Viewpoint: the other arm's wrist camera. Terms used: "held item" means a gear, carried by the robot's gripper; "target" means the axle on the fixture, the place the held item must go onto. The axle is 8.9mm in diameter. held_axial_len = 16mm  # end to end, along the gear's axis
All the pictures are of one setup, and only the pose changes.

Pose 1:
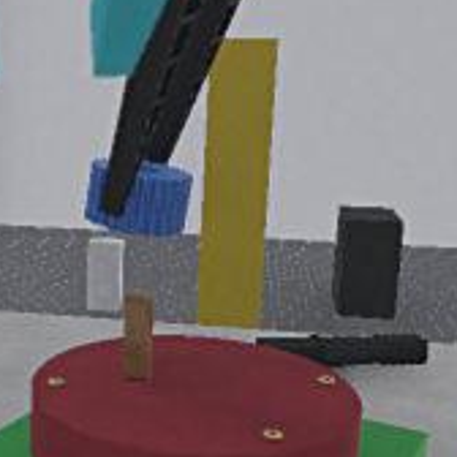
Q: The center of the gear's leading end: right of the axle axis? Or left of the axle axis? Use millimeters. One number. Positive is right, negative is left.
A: -2

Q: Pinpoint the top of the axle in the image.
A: (139, 292)

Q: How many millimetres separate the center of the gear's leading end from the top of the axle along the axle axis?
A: 21 mm

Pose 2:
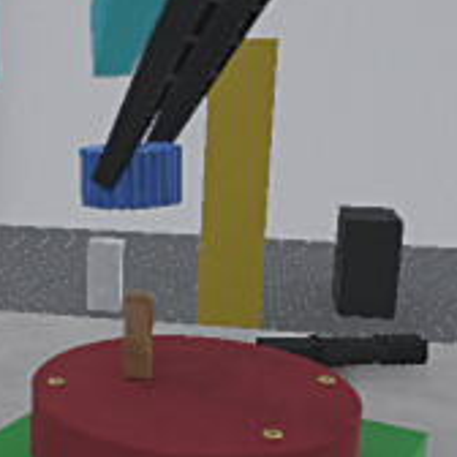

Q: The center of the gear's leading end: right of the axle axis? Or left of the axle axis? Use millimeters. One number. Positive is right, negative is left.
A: -3

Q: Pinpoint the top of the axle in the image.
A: (139, 292)

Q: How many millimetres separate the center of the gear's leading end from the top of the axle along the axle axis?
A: 27 mm

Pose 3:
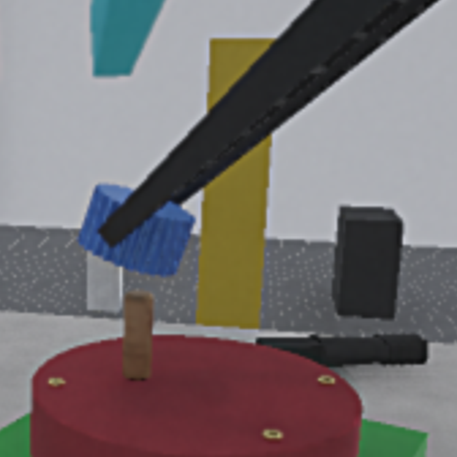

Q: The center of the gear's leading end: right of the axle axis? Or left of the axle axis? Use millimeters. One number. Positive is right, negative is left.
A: -4

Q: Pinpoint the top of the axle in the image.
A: (139, 292)

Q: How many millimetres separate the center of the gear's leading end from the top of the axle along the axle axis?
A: 14 mm

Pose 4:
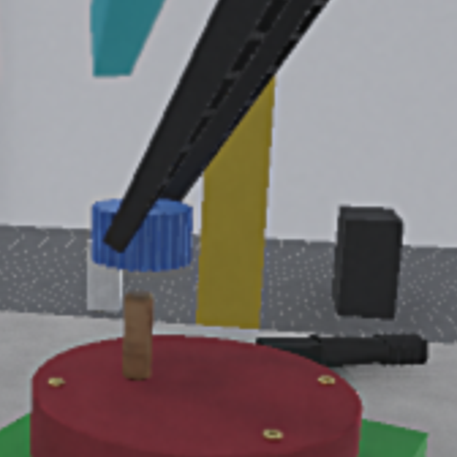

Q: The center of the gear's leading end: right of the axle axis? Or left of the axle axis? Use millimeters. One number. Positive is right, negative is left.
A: 0

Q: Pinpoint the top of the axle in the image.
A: (139, 292)

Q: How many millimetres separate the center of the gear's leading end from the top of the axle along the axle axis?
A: 10 mm

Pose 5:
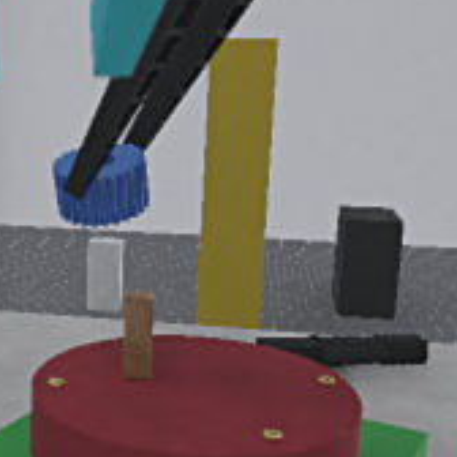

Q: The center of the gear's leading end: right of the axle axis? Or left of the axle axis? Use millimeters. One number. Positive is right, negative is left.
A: -12

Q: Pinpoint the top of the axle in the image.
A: (139, 292)

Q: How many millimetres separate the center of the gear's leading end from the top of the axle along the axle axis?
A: 21 mm

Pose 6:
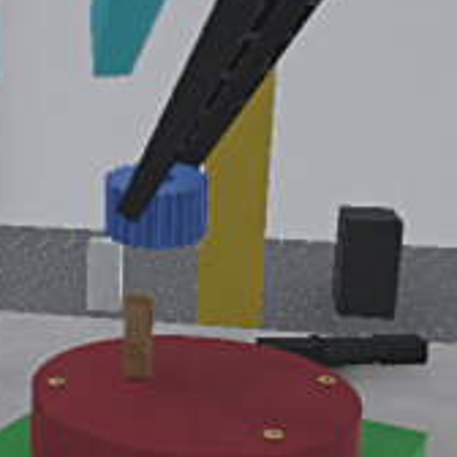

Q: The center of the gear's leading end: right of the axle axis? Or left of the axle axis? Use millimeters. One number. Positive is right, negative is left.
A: +4

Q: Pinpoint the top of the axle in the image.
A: (139, 292)

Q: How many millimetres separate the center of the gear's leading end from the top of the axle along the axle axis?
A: 19 mm

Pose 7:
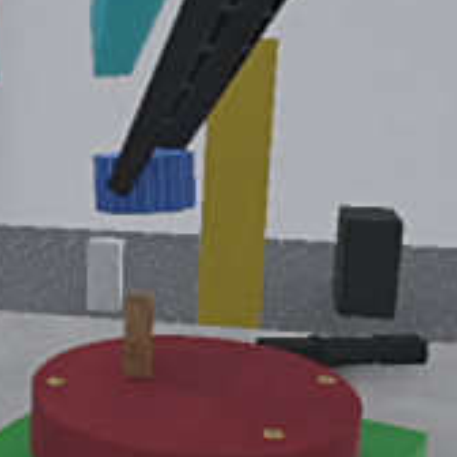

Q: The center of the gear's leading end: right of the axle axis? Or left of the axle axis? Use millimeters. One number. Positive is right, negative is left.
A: +1

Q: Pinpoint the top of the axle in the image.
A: (139, 292)

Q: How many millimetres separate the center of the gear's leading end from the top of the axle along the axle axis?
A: 25 mm

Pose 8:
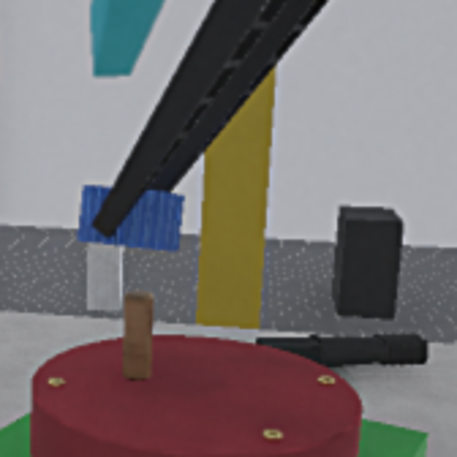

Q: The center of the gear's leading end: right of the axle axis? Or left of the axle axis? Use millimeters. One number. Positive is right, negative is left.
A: -4

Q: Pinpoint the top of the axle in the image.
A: (139, 292)

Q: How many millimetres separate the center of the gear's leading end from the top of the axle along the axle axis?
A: 15 mm
